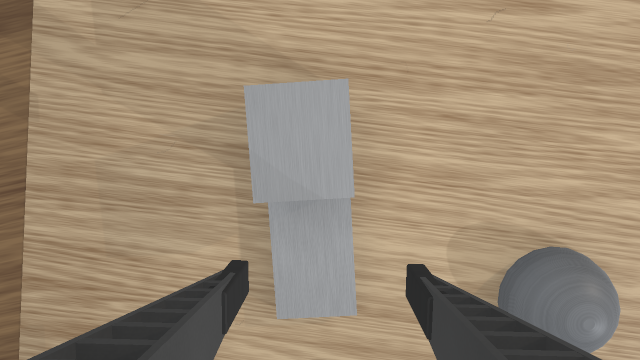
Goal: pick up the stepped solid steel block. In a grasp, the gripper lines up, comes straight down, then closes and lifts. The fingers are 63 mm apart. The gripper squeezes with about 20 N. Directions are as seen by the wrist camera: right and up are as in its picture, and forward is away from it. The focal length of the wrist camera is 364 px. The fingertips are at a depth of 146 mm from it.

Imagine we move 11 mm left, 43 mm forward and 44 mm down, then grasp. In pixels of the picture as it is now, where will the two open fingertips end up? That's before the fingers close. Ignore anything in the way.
(244, 339) and (365, 342)

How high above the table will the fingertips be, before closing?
26 mm

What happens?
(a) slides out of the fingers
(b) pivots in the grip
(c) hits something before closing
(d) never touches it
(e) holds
d

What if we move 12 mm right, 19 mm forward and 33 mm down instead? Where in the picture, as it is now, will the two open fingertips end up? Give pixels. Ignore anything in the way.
(283, 339) and (423, 342)

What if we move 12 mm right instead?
(279, 277) and (436, 280)
